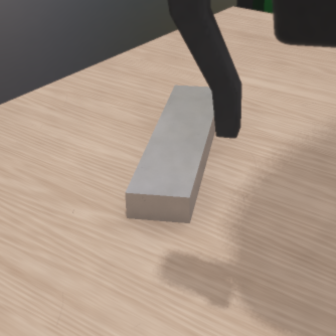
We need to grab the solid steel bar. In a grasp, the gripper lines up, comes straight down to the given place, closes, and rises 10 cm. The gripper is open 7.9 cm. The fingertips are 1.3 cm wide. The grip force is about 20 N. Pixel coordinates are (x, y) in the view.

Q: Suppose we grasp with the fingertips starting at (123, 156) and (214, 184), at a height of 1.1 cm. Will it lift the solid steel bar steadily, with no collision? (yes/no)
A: no
